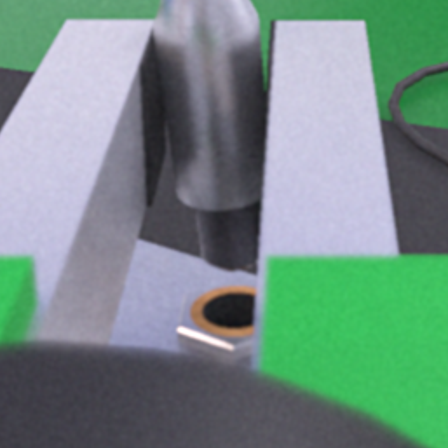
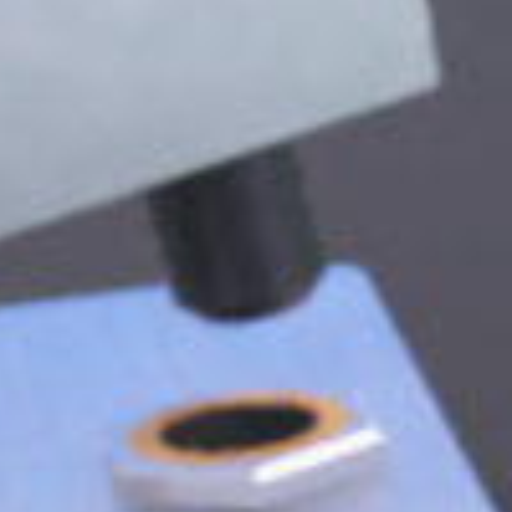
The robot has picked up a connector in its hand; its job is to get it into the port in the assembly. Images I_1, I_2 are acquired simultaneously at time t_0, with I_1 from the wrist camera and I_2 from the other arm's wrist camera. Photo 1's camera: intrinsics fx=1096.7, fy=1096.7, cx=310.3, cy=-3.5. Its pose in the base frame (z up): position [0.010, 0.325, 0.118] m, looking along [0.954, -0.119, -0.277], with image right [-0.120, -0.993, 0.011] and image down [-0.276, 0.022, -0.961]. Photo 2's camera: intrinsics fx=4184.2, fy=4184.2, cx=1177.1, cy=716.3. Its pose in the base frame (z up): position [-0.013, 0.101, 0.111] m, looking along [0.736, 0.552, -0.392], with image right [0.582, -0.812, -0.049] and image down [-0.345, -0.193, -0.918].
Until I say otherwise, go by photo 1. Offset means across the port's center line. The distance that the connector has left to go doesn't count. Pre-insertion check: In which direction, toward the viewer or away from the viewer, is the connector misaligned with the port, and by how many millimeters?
Away from the viewer, 3 mm
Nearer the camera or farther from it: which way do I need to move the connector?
Nearer the camera.
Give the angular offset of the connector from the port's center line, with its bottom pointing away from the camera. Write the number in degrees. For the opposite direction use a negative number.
4
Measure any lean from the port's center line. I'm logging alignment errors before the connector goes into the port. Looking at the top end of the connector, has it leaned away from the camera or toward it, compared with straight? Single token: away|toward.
toward
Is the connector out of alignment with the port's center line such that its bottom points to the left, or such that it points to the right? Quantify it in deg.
6° right
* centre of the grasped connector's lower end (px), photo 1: [235, 258]
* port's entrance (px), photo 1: [235, 310]
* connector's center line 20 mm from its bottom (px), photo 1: [222, 150]
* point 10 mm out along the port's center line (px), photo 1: [235, 255]
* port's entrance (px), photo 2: [239, 427]
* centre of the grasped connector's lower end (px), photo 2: [256, 307]
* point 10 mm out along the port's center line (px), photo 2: [219, 289]
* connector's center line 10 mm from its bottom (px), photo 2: [219, 168]
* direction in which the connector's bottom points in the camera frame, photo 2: [0.17, 0.91, 0.38]
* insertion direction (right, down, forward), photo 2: [0.05, 0.92, 0.39]
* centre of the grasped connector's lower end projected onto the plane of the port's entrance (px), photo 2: [272, 416]
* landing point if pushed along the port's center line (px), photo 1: [236, 300]
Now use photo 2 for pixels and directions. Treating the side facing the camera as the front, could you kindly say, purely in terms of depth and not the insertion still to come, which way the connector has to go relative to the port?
Toward the front
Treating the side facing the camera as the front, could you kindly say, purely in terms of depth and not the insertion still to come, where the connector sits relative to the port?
Behind it
